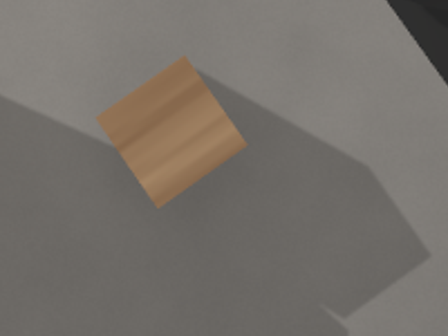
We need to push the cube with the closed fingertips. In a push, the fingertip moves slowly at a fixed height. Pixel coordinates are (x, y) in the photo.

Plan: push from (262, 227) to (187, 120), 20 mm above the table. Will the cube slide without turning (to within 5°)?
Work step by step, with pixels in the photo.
In the photo, it goes mostly up.
The center of mass is at (170, 132).
The push's line passes right of the center of mass.
Pushing up, right of the center of mass, turns it counterclockwise.
Answer: No.
